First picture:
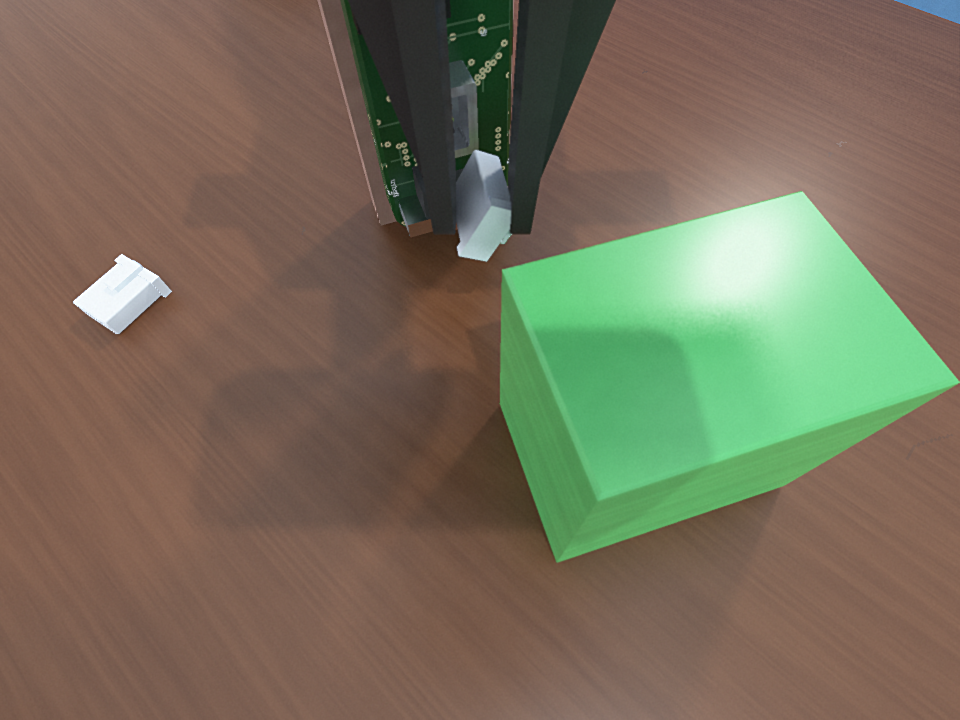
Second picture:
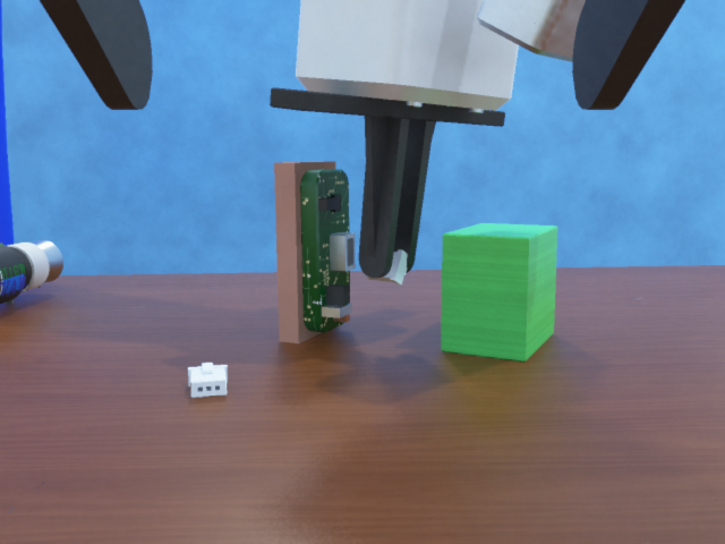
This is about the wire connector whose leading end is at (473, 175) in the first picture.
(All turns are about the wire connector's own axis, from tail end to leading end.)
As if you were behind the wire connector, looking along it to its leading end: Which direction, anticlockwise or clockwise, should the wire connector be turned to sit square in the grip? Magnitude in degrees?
anticlockwise, 27°
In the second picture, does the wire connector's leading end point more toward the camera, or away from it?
away
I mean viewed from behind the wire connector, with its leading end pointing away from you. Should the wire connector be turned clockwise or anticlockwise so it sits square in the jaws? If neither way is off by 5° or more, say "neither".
anticlockwise
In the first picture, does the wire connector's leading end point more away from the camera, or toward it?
away
